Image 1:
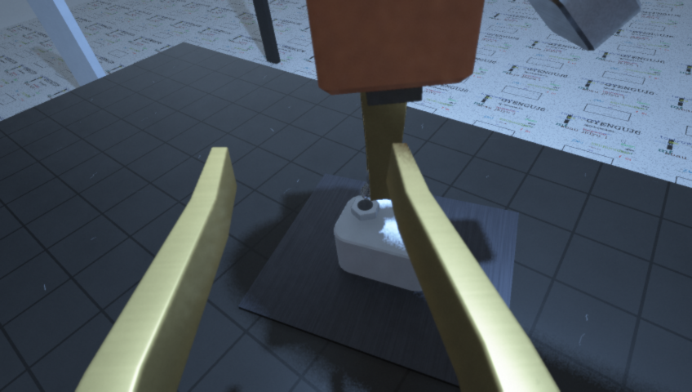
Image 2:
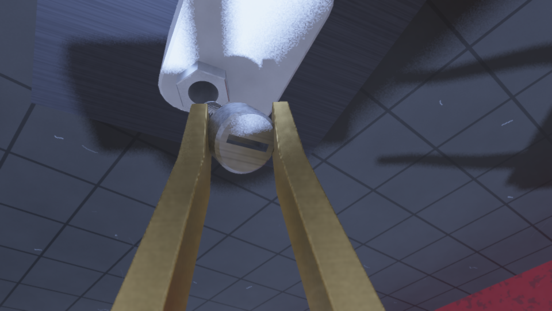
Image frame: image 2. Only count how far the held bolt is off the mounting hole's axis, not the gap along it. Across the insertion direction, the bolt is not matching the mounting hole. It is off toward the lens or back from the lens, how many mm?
Toward the lens, 2 mm.
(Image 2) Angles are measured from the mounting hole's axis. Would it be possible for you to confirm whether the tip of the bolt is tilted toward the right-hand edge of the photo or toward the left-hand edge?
It is tilted toward the left-hand edge.
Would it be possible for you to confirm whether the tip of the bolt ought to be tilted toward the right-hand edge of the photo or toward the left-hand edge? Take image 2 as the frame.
It ought to be tilted toward the right-hand edge.
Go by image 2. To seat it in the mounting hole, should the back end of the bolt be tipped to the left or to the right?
left
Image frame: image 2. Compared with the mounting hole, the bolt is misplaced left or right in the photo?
Right
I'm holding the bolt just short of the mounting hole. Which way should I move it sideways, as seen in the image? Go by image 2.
Left.
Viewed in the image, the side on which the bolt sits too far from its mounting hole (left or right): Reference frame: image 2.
Right
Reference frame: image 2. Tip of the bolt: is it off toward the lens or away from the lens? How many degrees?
Away from the lens, 26°
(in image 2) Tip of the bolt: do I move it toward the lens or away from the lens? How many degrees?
Toward the lens, 26°
